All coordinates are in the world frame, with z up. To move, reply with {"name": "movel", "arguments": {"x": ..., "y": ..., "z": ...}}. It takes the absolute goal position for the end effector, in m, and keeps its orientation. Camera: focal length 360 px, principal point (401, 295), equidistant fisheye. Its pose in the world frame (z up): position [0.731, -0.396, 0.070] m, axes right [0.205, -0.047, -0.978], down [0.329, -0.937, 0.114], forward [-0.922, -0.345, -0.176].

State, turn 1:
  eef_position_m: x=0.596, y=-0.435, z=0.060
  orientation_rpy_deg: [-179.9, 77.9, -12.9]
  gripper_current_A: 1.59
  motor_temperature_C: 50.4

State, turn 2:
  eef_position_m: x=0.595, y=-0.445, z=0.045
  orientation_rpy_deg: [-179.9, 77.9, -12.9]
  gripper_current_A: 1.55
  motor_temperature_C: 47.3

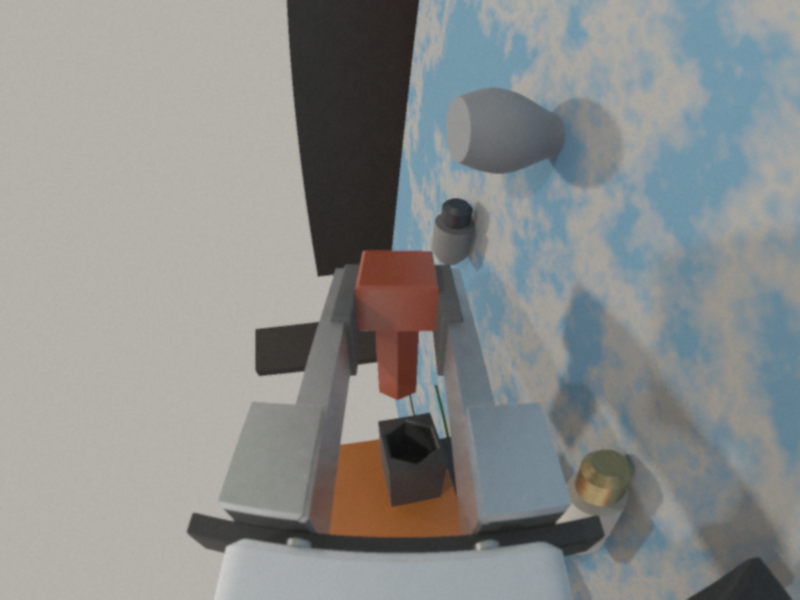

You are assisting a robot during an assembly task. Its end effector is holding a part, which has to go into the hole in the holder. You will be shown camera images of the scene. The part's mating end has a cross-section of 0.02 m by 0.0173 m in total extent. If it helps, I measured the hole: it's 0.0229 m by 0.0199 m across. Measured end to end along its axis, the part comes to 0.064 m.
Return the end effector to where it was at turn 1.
{"name": "movel", "arguments": {"x": 0.596, "y": -0.435, "z": 0.060}}

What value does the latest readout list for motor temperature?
47.3 C

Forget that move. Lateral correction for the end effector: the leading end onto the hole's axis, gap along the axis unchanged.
{"name": "movel", "arguments": {"x": 0.623, "y": -0.452, "z": 0.045}}
